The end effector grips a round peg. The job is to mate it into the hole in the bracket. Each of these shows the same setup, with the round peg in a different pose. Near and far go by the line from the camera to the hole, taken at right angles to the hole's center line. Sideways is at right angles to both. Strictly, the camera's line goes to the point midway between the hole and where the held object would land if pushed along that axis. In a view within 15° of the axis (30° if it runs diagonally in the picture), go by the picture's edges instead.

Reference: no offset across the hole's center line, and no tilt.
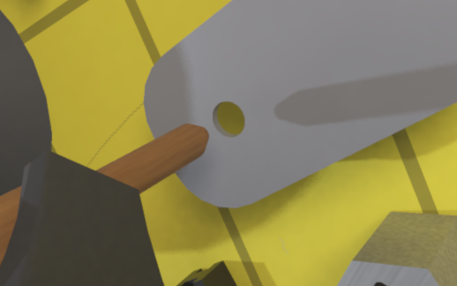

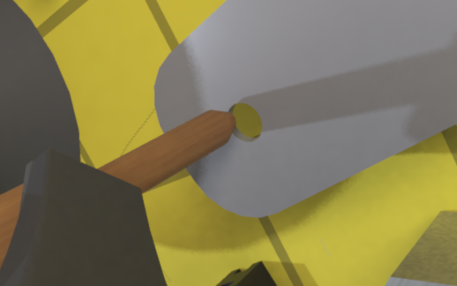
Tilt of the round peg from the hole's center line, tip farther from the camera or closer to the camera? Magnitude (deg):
closer, 1 degree

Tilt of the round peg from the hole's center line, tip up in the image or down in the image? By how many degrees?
down, 3 degrees

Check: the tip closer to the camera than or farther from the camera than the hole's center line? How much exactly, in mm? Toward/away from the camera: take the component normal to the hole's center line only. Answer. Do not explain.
farther, 2.3 mm
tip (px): [228, 120]
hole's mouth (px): [244, 122]
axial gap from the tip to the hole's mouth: 0.7 mm

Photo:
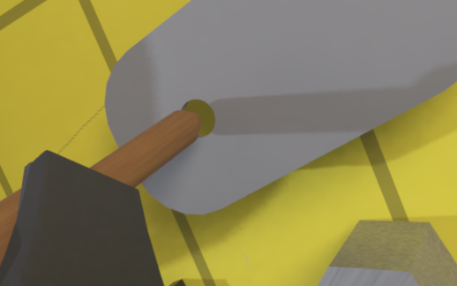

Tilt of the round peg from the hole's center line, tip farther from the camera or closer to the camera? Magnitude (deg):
closer, 7 degrees

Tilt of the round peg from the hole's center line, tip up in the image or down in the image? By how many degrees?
up, 5 degrees

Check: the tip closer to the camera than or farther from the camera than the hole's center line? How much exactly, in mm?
farther, 0.3 mm
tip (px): [193, 120]
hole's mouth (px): [197, 118]
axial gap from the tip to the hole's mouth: 1.1 mm

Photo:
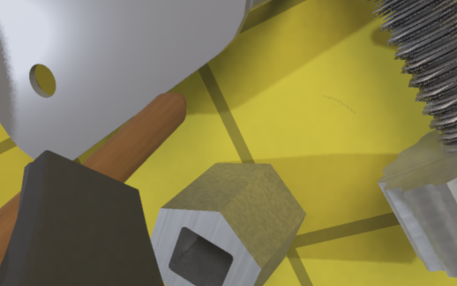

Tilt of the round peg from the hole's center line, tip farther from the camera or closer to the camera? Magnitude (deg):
farther, 1 degree

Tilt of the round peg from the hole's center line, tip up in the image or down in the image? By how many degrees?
up, 7 degrees

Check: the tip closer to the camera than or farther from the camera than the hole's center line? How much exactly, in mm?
closer, 30.5 mm
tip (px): [178, 101]
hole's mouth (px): [42, 80]
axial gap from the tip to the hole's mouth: 0.4 mm

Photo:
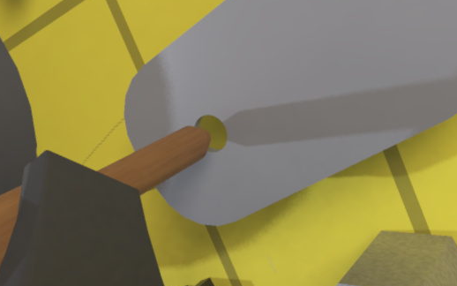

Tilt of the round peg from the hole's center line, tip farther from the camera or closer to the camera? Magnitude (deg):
0 degrees

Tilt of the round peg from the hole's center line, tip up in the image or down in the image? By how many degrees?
0 degrees

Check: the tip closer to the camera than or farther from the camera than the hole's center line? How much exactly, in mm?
closer, 0.1 mm
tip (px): [203, 137]
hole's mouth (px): [210, 133]
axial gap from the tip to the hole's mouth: 2.8 mm

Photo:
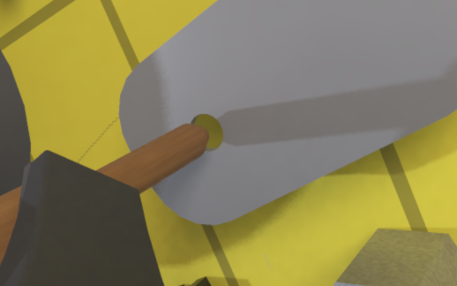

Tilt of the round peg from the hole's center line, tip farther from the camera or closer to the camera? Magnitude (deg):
0 degrees

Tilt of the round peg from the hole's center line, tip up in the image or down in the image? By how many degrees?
0 degrees
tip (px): [201, 134]
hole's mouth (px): [206, 132]
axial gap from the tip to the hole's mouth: 1.7 mm

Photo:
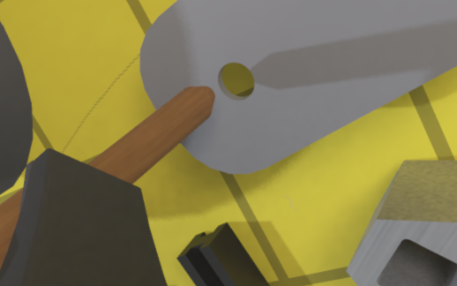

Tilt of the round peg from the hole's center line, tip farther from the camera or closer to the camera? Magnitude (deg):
closer, 7 degrees

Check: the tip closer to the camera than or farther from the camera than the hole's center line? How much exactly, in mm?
farther, 2.3 mm
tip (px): [207, 94]
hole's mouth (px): [235, 81]
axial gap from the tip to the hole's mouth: 6.8 mm

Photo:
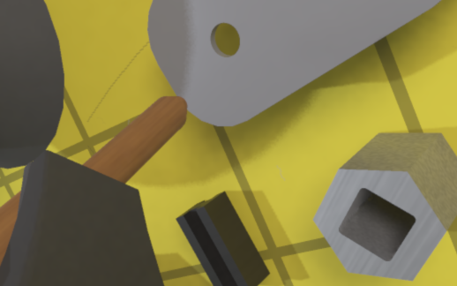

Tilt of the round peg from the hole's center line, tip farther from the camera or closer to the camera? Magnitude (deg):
farther, 4 degrees

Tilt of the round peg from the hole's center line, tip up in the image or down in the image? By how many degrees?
up, 9 degrees

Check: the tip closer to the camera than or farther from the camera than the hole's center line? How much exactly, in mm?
closer, 1.8 mm
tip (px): [179, 104]
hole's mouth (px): [225, 40]
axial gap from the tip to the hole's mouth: 26.4 mm
